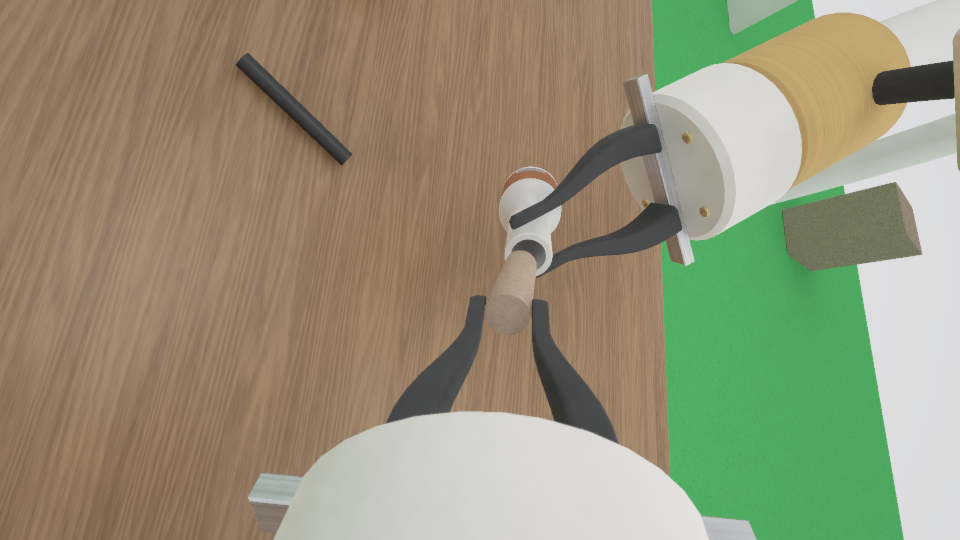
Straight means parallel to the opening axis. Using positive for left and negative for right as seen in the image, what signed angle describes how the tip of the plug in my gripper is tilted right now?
-5°
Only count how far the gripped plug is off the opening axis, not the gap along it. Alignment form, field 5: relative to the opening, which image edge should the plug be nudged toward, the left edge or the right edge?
Right edge
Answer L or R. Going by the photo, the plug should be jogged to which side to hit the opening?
R
